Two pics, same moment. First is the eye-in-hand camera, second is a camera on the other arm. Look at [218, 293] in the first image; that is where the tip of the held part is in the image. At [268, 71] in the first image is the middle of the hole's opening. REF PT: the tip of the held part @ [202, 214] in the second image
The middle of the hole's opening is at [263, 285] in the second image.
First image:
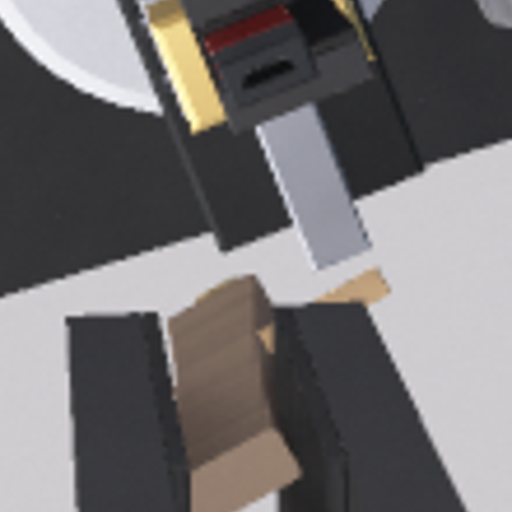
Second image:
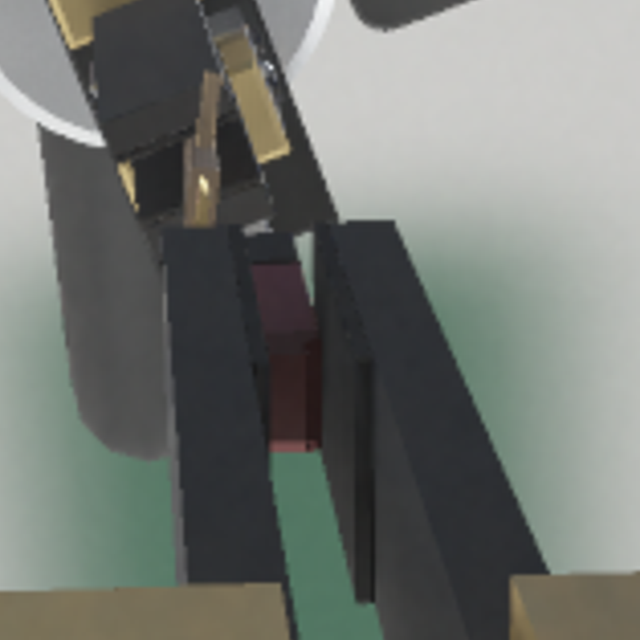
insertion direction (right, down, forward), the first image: [-0.02, -0.24, 0.97]
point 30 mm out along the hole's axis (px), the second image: [241, 181]
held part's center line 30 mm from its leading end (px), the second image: [200, 152]
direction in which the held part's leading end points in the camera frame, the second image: [-0.02, 0.22, -0.98]
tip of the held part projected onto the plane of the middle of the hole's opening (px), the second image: [230, 410]
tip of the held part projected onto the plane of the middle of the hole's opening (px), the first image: [176, 141]

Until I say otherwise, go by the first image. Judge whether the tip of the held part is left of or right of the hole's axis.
left

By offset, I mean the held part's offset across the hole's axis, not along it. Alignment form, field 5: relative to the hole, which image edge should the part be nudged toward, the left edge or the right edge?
Right edge

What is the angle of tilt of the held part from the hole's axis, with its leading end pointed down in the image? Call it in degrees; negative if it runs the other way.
0.5

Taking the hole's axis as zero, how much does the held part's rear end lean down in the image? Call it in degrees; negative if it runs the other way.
-0.5

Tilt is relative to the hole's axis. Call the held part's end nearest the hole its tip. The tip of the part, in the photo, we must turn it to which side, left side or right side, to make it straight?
left

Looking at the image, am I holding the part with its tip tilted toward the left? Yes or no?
No

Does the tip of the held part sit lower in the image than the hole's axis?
yes

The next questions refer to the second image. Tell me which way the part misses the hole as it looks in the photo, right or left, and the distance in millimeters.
Left, 4.0 millimeters

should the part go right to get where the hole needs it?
yes
